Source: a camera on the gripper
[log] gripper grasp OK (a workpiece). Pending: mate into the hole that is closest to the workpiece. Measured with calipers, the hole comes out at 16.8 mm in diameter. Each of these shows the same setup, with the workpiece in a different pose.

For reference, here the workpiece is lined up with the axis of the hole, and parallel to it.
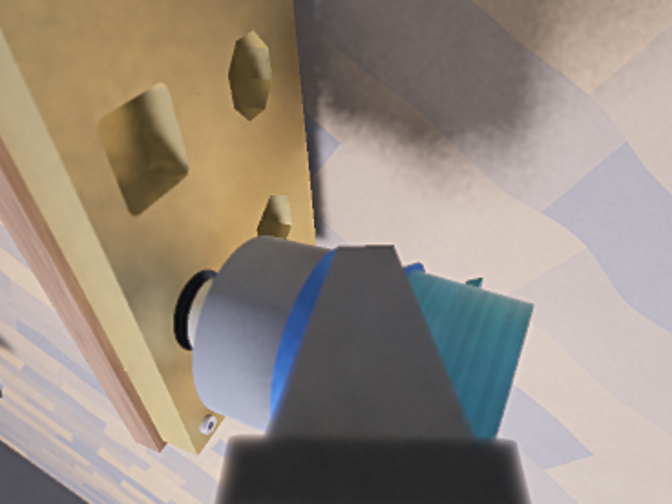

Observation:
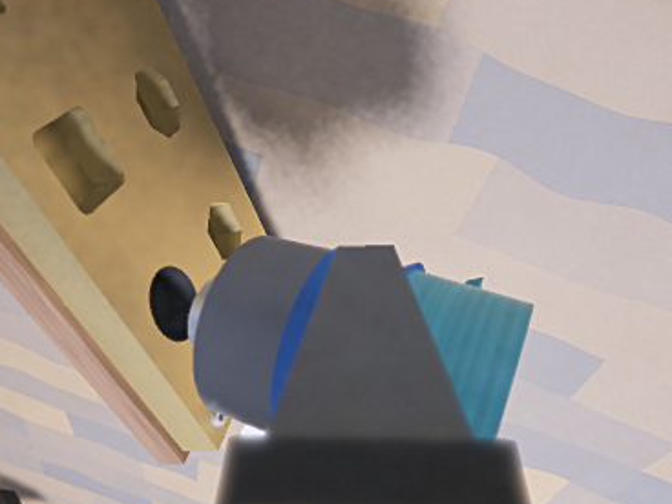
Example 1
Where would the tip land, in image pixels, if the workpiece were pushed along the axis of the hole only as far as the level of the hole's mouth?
[160, 322]

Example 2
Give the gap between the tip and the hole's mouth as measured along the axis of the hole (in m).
0.0132

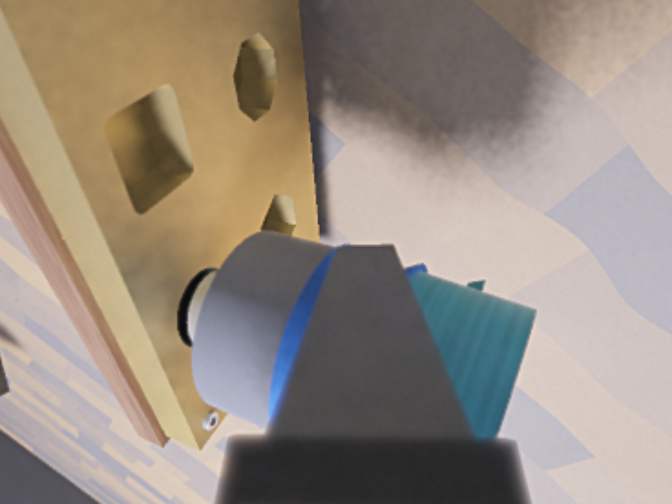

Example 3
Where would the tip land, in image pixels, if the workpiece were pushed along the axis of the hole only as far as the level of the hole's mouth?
[199, 303]

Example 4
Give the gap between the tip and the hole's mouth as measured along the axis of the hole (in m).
0.0034

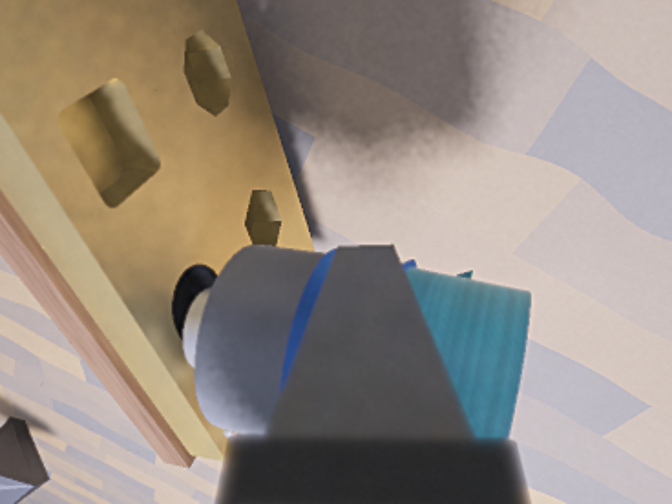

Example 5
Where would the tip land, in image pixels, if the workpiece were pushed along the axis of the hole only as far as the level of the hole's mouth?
[195, 327]

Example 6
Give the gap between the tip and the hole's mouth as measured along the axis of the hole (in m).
0.0027
